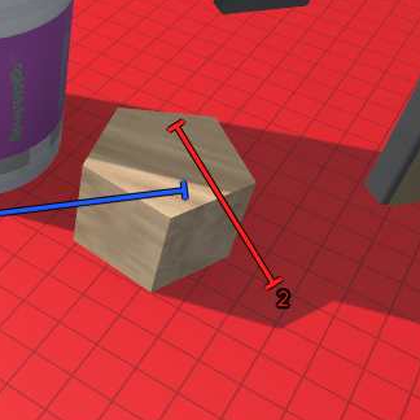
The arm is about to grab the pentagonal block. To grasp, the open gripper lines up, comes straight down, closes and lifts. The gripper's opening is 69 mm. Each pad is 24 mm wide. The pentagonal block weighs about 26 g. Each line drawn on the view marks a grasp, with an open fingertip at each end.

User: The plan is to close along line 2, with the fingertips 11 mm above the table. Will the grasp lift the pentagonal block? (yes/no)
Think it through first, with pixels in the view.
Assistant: Open fingertips: (176, 125) and (273, 283)
Way in: clear.
The fingers overlap it by 19 mm from their tips.
Width at the pads: 36 mm
Once gripped, the pads press on it about 20° from head-on.
Weight: about 26 g
Center of mass: (158, 194), 16 mm horizontally from the middle of where it's gripped
The pads can hold that.
Answer: yes
